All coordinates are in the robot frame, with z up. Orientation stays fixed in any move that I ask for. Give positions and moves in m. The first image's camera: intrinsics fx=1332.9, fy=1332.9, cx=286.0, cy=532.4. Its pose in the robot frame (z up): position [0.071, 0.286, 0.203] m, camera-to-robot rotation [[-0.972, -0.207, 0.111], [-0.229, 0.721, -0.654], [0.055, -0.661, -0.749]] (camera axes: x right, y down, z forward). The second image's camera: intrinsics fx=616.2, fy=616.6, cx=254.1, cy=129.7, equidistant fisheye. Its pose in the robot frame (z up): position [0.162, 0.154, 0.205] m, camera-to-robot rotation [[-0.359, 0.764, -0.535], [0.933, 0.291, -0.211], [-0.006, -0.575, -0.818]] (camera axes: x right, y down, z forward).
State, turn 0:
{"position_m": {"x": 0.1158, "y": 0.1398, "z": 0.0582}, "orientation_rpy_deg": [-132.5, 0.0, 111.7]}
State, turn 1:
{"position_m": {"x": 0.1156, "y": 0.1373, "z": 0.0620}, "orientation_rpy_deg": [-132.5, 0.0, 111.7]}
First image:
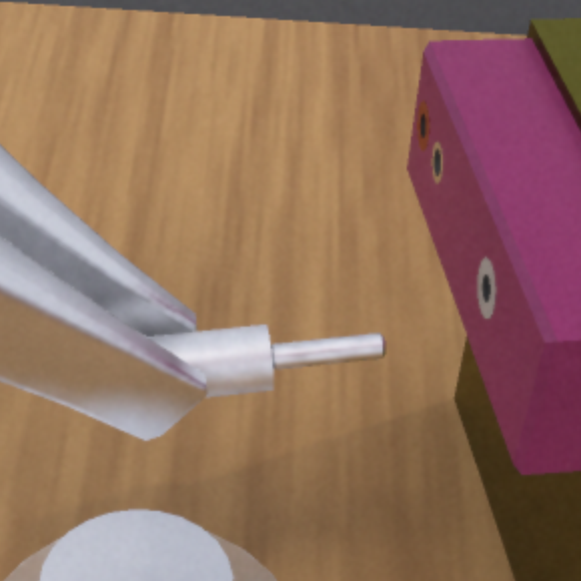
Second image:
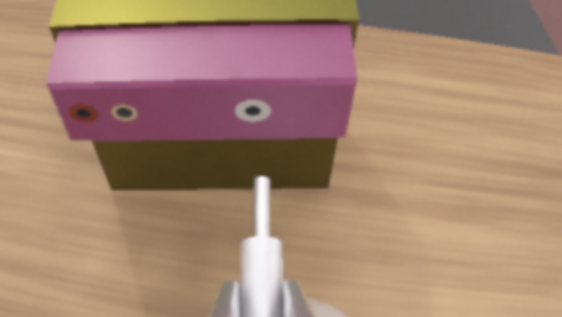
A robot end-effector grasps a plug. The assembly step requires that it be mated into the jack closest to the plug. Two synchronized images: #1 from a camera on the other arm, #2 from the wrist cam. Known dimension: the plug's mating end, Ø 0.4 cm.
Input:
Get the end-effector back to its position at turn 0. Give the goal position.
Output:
{"x": 0.1158, "y": 0.1398, "z": 0.0582}
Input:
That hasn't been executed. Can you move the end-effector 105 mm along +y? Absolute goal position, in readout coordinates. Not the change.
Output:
{"x": 0.1156, "y": 0.2423, "z": 0.0620}
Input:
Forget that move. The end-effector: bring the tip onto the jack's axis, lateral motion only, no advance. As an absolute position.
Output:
{"x": 0.1164, "y": 0.1353, "z": 0.0705}
